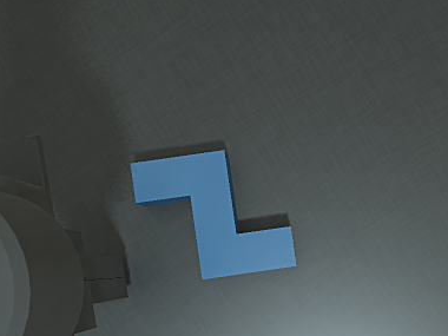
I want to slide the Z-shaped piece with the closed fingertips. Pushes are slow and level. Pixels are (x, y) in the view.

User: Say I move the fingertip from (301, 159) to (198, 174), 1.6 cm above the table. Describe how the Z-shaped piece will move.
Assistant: It slides, and turns counterclockwise by about 25° (seen from above).

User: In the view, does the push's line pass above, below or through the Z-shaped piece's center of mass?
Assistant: Above it

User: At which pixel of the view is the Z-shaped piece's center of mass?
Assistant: (216, 216)

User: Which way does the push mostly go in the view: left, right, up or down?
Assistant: left
